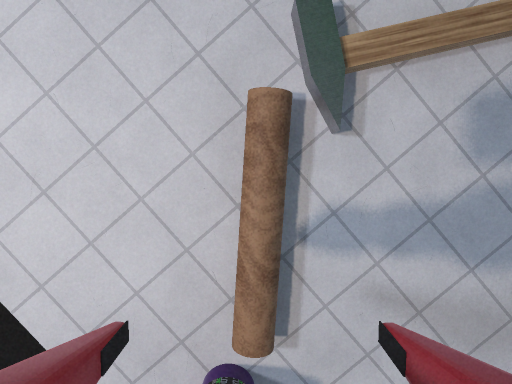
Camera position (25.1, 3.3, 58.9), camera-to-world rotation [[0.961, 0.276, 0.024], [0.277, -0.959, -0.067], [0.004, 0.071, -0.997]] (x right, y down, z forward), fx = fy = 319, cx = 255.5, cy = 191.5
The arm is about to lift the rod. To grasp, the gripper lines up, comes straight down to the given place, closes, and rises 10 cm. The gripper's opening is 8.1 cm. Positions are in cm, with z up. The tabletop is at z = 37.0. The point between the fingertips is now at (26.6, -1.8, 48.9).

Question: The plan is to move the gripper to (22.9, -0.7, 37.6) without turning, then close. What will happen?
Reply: A finger hits the rod on the way in.

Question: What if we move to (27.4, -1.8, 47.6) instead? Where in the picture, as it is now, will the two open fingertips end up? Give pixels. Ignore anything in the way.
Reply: (165, 318) and (386, 319)

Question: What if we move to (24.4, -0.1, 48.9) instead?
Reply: (76, 265) and (330, 265)
